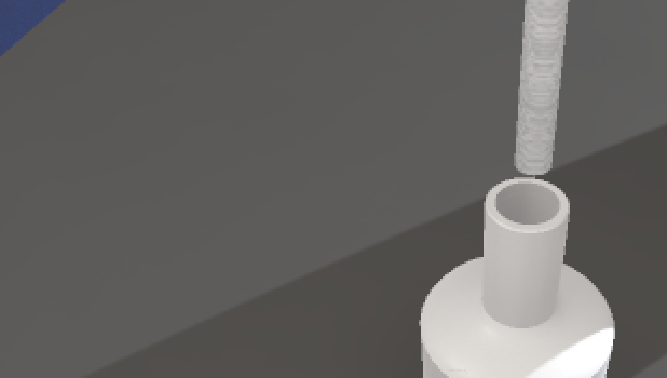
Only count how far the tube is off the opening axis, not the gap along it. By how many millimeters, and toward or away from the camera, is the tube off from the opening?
2 mm toward the camera.
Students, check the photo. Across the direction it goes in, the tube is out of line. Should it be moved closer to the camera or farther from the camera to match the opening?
Farther
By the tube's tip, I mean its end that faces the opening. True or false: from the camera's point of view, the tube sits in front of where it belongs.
True
